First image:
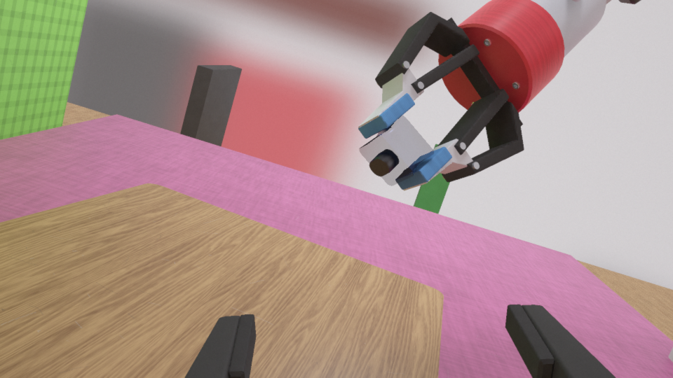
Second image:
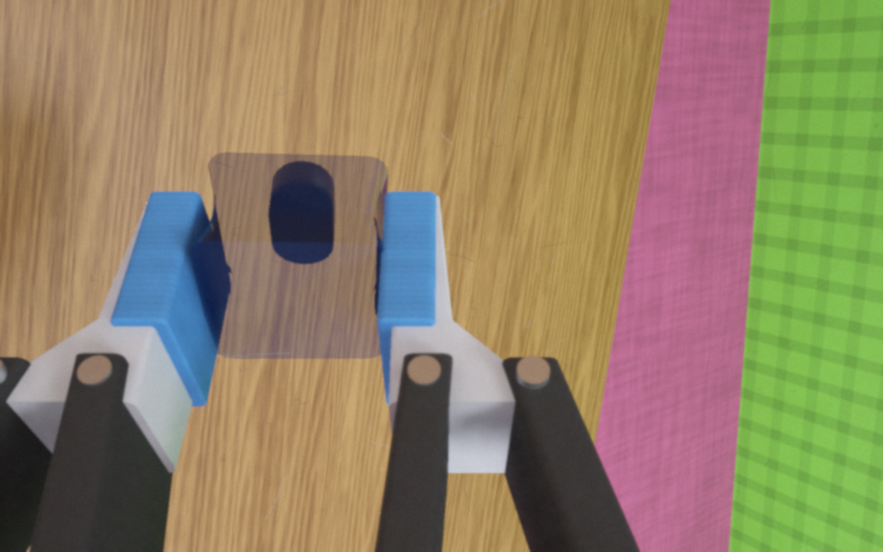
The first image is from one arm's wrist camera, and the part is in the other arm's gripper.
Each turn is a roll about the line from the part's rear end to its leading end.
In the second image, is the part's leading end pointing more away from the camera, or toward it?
away

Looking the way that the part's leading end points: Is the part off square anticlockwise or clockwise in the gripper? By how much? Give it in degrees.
clockwise, 5 degrees

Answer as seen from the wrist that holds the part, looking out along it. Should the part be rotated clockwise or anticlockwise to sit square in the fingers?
anticlockwise
